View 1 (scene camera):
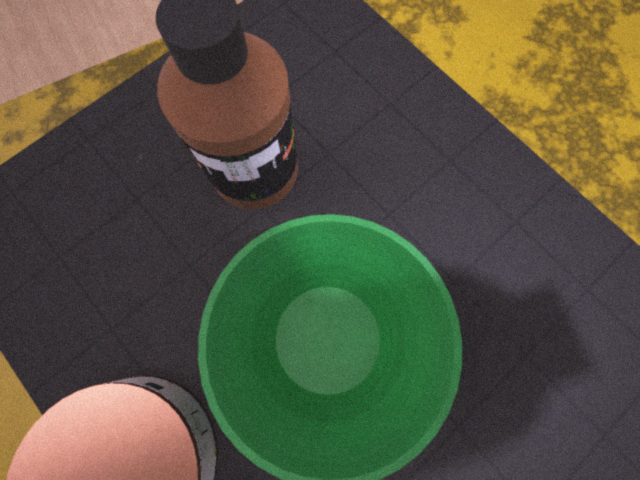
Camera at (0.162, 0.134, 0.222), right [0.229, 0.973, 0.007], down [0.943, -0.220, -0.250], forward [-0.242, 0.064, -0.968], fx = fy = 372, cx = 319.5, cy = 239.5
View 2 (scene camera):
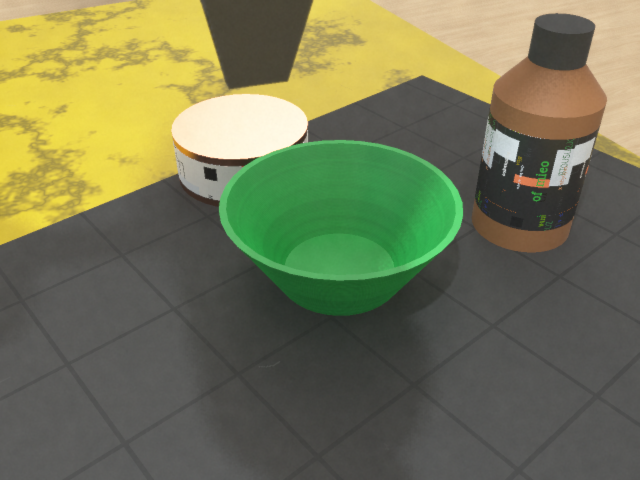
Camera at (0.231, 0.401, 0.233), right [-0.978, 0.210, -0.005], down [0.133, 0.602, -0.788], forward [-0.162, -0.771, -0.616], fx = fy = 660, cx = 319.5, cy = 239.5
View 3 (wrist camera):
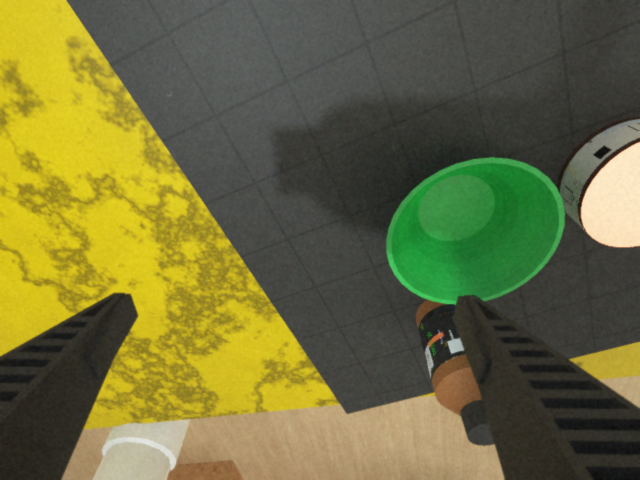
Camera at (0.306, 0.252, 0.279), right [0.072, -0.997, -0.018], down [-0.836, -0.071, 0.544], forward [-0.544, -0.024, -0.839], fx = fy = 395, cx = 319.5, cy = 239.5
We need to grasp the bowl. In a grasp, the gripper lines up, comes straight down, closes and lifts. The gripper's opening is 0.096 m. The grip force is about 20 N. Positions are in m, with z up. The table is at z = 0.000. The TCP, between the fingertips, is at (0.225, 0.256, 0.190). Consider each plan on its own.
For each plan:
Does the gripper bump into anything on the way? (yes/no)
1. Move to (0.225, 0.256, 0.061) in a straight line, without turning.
no
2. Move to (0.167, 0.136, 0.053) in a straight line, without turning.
no
